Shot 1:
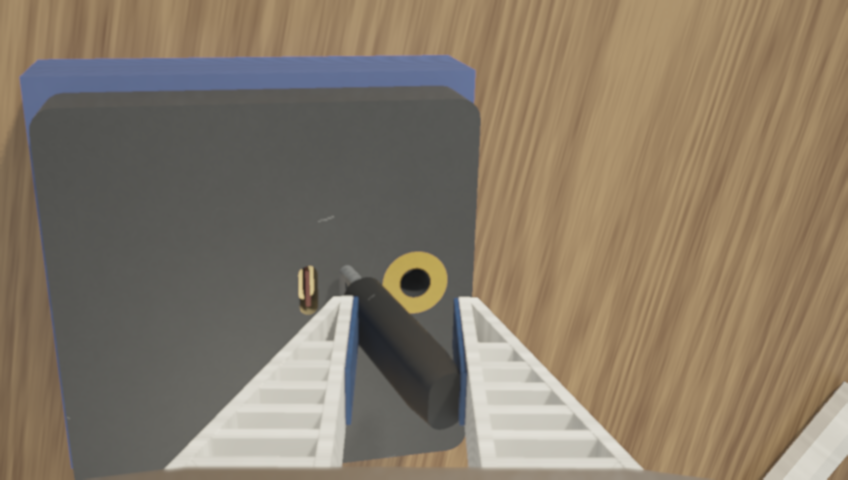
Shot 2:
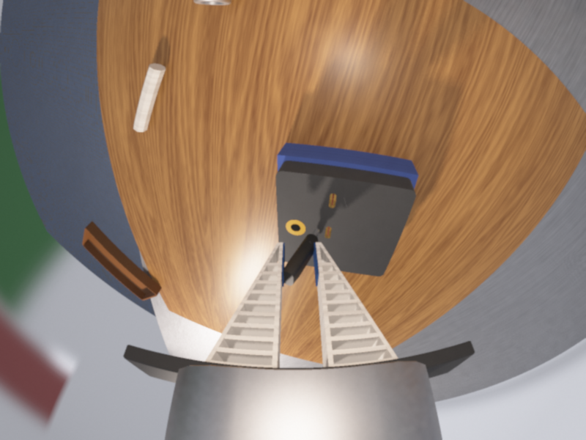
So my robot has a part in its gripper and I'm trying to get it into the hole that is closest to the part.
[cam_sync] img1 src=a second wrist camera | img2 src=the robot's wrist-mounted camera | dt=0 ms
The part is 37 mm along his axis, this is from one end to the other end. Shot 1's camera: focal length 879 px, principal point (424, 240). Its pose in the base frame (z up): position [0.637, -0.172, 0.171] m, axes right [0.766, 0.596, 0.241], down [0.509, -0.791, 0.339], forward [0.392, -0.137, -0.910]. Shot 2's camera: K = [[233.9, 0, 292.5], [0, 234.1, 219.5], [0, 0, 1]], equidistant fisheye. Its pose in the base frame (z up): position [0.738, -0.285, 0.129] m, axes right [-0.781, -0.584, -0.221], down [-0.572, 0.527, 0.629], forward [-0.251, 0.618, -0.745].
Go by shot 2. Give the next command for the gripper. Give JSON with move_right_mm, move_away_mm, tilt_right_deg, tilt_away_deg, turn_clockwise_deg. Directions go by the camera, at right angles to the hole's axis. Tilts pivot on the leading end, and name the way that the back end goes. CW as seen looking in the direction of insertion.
{"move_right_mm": 6.1, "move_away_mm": -1.2, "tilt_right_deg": 14, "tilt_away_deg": 4, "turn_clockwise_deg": 1}
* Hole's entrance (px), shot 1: (308, 290)
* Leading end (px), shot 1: (345, 286)
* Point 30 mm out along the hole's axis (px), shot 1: (334, 373)
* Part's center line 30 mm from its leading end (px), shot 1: (425, 376)
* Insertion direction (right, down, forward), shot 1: [-0.24, -0.34, 0.91]
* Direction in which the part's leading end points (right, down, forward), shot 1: [-0.46, -0.39, 0.80]
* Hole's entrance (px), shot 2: (328, 232)
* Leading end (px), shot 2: (316, 234)
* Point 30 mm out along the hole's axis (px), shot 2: (320, 274)
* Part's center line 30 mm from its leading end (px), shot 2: (293, 269)
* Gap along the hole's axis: 2 mm
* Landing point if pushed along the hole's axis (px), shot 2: (317, 232)
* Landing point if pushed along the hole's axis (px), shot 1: (344, 282)

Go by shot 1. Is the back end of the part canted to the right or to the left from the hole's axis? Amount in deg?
Right, 11°

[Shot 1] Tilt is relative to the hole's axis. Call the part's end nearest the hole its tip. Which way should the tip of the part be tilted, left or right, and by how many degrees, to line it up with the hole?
Right, 11 degrees
